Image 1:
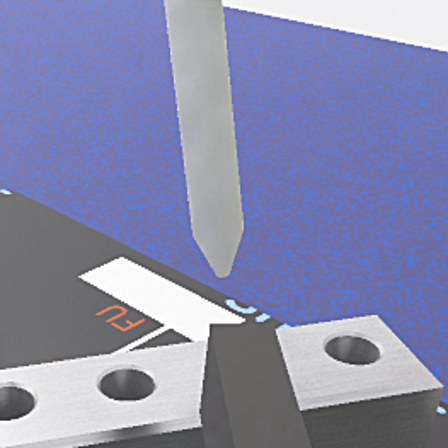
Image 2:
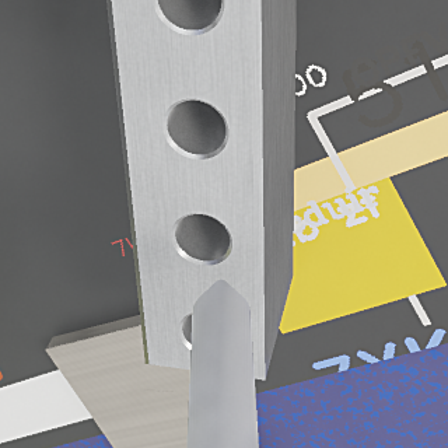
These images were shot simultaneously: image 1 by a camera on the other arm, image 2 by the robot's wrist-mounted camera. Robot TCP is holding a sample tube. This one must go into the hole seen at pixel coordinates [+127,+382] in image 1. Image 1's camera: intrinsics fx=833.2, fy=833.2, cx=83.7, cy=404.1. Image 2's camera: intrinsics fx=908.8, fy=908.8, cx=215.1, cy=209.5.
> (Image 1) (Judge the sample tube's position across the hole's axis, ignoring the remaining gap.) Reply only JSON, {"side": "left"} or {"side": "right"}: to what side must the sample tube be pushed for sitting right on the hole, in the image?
{"side": "left"}
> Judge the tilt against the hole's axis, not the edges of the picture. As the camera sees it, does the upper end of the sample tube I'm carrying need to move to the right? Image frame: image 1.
Yes
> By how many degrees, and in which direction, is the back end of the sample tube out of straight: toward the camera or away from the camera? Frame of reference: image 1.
11°, away from the camera
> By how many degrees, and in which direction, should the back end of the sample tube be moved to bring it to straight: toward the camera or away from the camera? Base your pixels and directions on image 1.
11°, toward the camera
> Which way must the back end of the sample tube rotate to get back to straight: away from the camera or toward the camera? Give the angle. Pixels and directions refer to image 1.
Toward the camera, 11°
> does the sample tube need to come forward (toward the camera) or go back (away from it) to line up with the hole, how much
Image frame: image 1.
forward, 14.7 mm
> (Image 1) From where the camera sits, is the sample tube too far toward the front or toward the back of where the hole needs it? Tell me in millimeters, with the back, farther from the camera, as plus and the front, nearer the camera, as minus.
+14.7 mm
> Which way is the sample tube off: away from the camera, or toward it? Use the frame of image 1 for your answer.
away
